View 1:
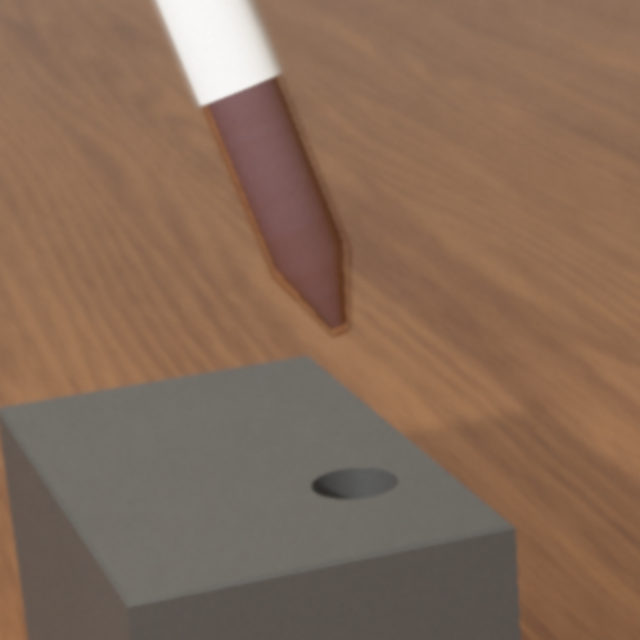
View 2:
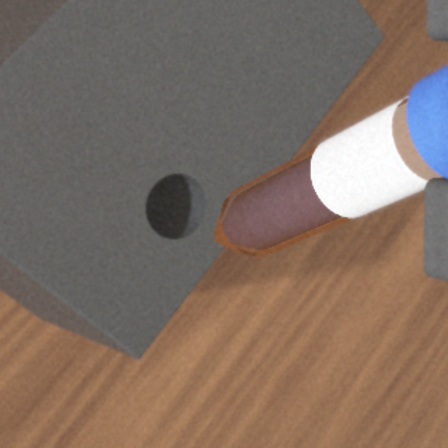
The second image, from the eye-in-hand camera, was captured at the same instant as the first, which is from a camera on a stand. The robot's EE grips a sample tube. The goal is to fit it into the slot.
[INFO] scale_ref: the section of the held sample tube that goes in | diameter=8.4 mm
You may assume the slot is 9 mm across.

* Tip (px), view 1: [341, 333]
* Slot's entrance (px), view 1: [354, 483]
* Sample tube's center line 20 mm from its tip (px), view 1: [262, 141]
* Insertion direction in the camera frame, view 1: [0.05, 0.93, 0.37]
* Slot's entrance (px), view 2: [176, 206]
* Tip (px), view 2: [221, 236]
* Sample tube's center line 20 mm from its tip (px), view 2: [315, 191]
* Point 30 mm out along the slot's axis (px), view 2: [311, 229]
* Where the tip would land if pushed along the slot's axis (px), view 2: [149, 222]
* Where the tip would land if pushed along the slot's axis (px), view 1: [353, 498]
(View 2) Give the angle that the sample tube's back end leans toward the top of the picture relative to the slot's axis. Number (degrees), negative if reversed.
19
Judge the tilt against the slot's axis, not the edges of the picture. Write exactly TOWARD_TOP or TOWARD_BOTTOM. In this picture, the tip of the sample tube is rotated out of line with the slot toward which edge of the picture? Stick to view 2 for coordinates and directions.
TOWARD_BOTTOM
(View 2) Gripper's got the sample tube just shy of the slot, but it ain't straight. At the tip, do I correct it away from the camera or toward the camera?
Toward
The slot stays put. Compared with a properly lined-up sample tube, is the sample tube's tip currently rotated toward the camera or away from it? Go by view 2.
The tip is rotated 6° away from the camera.
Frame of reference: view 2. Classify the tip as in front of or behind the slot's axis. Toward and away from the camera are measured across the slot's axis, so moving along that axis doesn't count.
In front
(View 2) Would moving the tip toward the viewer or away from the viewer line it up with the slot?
Away
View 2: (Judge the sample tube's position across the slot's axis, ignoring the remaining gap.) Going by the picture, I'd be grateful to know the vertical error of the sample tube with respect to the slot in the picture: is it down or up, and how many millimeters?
Down, 3 mm
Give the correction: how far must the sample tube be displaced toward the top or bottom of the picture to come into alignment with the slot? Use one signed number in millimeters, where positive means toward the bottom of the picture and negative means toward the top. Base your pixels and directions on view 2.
-3 mm
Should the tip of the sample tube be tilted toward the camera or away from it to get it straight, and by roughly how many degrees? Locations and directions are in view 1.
Away from the camera, 9°
